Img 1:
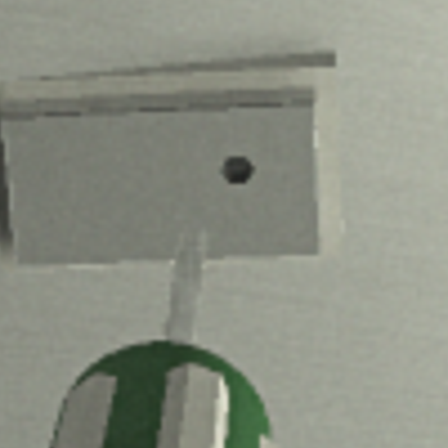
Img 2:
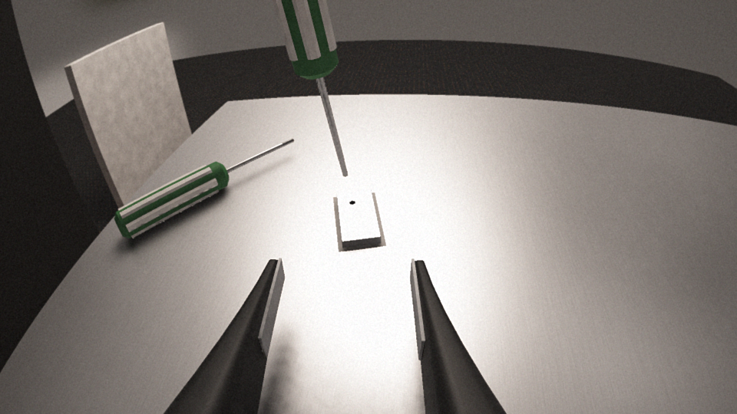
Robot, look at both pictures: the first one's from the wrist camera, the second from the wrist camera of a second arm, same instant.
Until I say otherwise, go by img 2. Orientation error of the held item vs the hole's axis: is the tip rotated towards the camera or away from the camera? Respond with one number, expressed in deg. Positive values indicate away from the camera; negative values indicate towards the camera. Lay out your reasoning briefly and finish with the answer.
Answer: If it were straight, the held item would be seen about 51° from end-on
It's seen about 51° from end-on
Its rear end leans 51 - 51 = 0°
=> 0
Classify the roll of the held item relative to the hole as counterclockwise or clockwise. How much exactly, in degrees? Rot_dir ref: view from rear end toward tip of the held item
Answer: Hard to tell from this view: somewhere between 22 degrees clockwise and 18 degrees counterclockwise. A closer look or another angle would help.
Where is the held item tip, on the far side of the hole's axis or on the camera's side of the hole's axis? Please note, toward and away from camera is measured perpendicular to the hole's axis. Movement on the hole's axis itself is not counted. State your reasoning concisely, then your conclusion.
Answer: Img 2: tip at x=345, y=175, hole at x=352, y=202
Img 1: tip at x=194, y=234, hole at x=237, y=170
Let g be the gap along the axis, d the offset away from img 2's camera, and s the offset to the right in img 2
s ≈ -2.0 mm
In img 2 it looks 13.5 mm out along the axis: 0.73 g + 0.69 d = 13.5
In img 1 it looks -4.3 mm across the axis (right is positive): 1.0 d + 0.06 s = -4.3
Solving: g = 22.4 mm, d = -4.2 mm
=> camera's side
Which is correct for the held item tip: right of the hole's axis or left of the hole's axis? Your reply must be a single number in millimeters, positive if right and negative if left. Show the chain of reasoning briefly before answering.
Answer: Tip at x=345, y=175, hole at x=352, y=202
Gap along the axis ≈ 22.6 mm
Pushed straight in, it lands at x=349, y=208
Its miss has a component of 3.8 px left
Scale that way ≈ 1.88 px/mm
Offset = 3.8 / 1.88 = 2.0 mm
=> -2.0
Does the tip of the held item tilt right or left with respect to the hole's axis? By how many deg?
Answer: 7 degrees right
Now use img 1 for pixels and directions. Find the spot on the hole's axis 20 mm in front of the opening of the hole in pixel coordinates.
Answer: x=234, y=241
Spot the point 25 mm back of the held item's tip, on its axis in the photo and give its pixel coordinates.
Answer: x=183, y=311
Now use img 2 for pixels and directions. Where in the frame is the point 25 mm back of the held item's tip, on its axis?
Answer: x=334, y=133
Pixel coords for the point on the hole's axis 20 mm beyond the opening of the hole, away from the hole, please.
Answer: x=349, y=173
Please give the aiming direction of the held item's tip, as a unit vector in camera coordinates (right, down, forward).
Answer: [0.16, 0.69, 0.70]
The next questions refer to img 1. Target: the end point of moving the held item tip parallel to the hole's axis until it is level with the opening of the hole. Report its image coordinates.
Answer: x=200, y=154
